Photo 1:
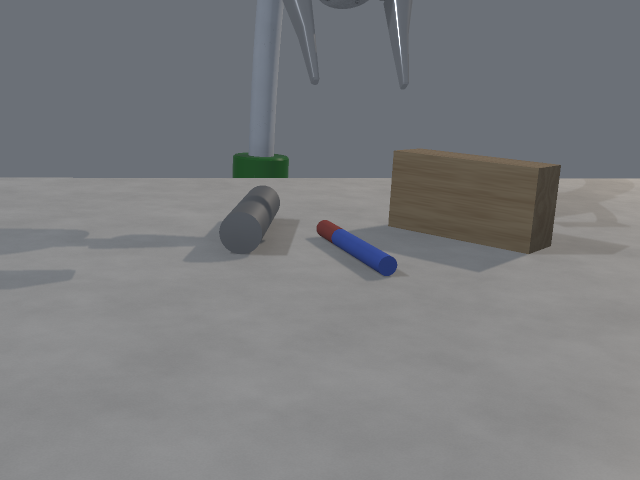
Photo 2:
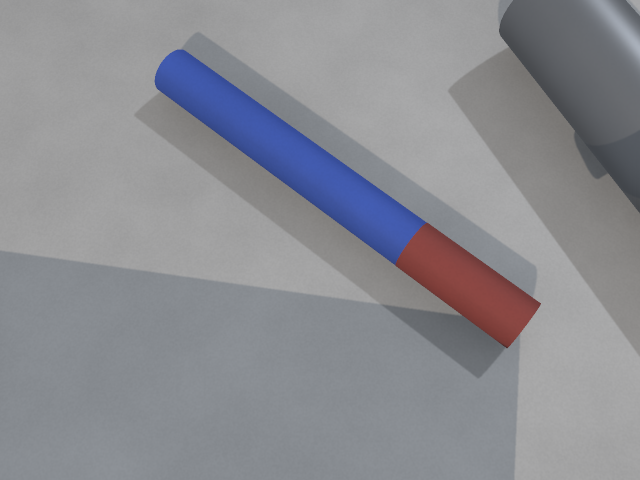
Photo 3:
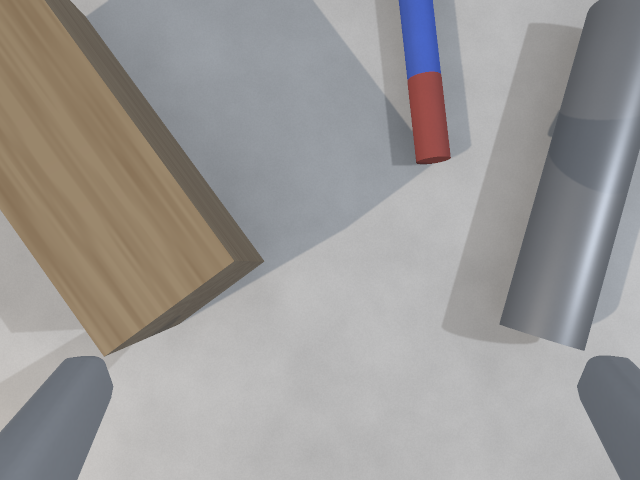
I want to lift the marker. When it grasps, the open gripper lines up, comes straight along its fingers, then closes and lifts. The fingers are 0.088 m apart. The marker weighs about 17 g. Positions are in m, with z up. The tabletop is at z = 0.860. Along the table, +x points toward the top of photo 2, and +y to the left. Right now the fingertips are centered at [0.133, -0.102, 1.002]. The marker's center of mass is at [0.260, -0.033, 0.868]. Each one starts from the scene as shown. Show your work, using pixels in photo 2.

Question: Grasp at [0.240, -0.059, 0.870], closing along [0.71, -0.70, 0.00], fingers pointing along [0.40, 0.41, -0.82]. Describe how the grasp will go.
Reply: Open fingertips: [316, 350] and [513, 155]
Their height above the table: 0.010 m
Way in: clear.
The fingers overlap it by 0.012 m from their tips.
Width at the pads: 0.015 m
Once gripped, the pads press on it about 10° from head-on.
Weight: about 17 g
Center of mass: [335, 188]
The pads can hold that.
Answer: It's held firmly, and lifts cleanly.

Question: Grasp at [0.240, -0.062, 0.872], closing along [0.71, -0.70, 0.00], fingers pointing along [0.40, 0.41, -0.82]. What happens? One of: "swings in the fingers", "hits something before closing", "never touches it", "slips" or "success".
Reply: Open fingertips: [328, 349] and [525, 152]
Their height above the table: 0.012 m
Way in: clear.
The fingers overlap it by 0.010 m from their tips.
Width at the pads: 0.015 m
Once gripped, the pads press on it about 15° from head-on.
Weight: about 17 g
Center of mass: [335, 188]
The pads can hold that.
Answer: success
